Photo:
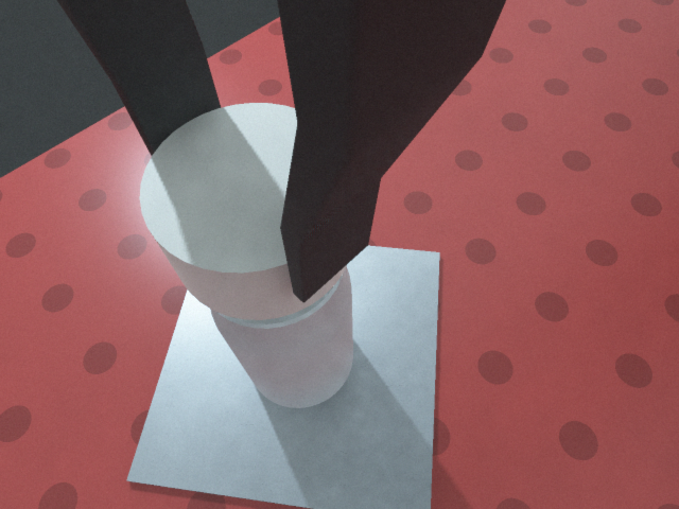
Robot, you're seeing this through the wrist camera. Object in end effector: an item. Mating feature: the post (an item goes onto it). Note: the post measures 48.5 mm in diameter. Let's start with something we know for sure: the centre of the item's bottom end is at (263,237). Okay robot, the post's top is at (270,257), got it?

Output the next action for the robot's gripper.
It's lined up and straight, so push it straight on.
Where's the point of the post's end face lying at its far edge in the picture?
(253,202)
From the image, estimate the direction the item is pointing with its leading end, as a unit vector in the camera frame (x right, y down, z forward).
[0.01, 0.50, 0.87]
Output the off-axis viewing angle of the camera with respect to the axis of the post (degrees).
31 degrees
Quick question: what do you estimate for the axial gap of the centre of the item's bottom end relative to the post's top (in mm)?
12.1 mm
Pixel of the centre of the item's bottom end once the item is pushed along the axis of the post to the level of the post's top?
(270,257)
